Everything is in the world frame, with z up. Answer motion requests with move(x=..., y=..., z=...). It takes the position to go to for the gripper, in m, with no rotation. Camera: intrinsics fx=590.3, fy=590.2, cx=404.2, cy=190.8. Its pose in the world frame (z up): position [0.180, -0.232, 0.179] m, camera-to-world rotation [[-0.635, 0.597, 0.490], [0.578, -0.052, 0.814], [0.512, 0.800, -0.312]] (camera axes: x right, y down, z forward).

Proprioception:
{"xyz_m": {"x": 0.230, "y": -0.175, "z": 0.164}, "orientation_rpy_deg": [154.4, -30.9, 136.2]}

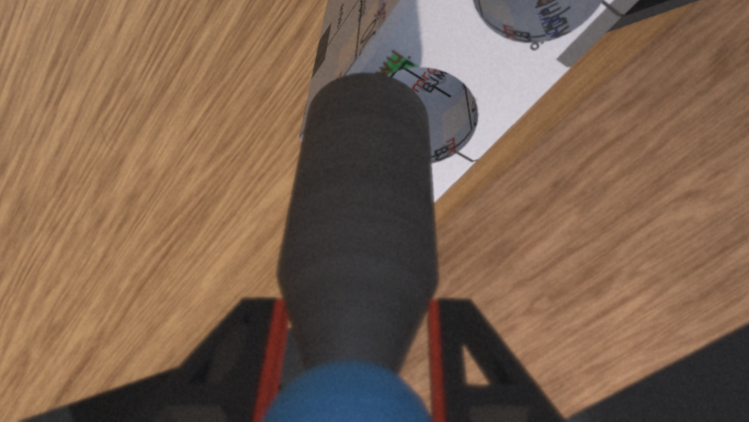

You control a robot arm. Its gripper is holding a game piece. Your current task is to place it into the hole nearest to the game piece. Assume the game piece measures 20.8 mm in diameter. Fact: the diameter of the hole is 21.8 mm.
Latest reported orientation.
[154.4, -30.9, 136.2]
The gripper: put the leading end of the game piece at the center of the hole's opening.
move(x=0.227, y=-0.163, z=0.165)
